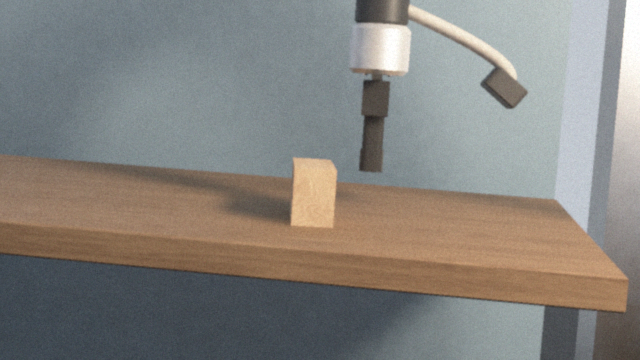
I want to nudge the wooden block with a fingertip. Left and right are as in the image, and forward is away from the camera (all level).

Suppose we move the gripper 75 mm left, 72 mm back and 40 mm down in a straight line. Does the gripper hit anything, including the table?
Yes.
